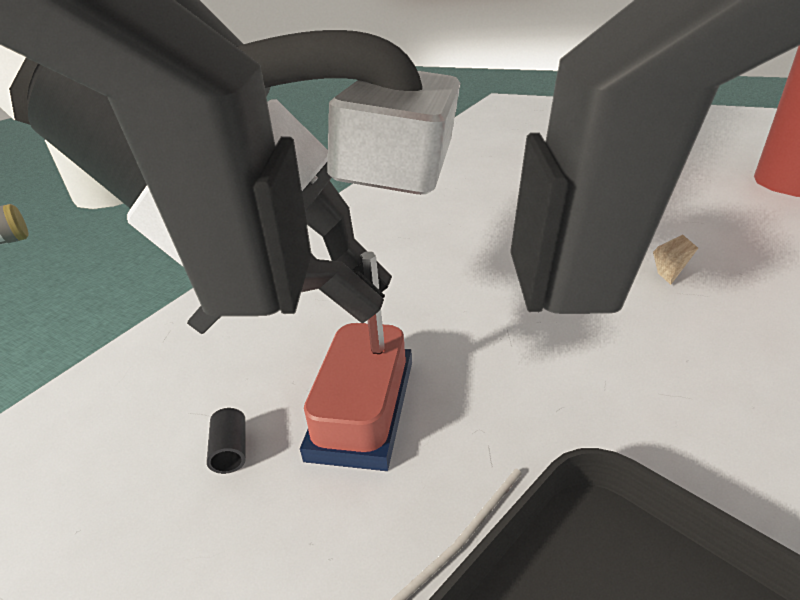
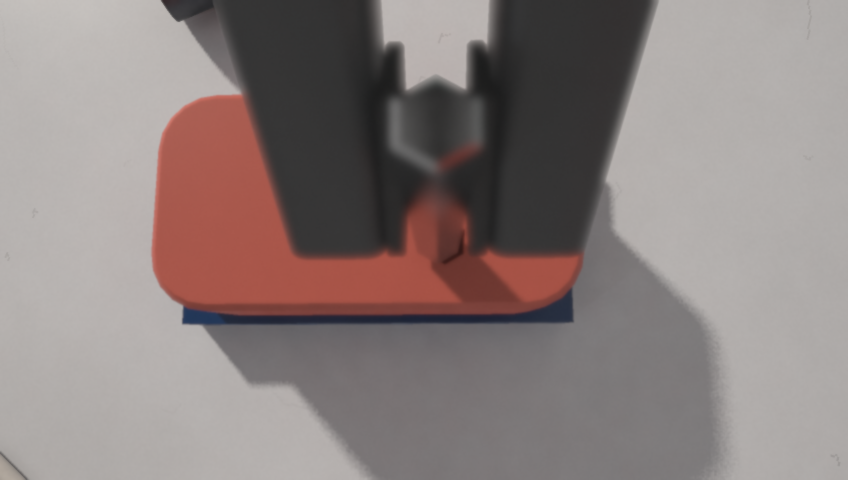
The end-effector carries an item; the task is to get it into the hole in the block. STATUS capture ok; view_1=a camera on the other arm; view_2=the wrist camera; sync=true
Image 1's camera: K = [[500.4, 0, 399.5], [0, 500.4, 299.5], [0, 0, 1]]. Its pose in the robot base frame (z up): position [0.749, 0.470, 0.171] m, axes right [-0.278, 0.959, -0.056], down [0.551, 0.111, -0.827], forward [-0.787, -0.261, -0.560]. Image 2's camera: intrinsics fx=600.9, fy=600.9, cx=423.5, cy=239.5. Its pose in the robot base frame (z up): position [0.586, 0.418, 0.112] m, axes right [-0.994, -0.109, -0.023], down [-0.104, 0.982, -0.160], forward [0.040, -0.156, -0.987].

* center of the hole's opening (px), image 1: x=378, y=350
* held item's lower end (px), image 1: x=377, y=349
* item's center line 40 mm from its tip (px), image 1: x=369, y=273
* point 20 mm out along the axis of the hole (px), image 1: x=374, y=314
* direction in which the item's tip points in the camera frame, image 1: [0.06, 0.83, 0.56]
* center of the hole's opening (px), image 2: x=444, y=241
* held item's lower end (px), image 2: x=437, y=241
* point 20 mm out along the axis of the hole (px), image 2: x=446, y=213
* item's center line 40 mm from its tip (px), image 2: x=436, y=160
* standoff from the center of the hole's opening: 1.3 mm
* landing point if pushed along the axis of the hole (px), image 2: x=437, y=243
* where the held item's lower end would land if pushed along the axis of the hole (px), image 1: x=378, y=351
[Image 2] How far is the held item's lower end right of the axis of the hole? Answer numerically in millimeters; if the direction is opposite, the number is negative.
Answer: -1.1
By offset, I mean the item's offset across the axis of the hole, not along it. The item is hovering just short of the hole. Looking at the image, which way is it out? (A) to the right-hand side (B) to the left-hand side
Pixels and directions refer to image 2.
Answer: B
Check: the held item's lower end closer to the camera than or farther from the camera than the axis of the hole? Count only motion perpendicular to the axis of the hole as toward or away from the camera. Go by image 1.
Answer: closer
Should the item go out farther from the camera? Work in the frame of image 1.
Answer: Yes
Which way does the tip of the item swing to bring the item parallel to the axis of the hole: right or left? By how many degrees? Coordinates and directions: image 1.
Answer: 0°
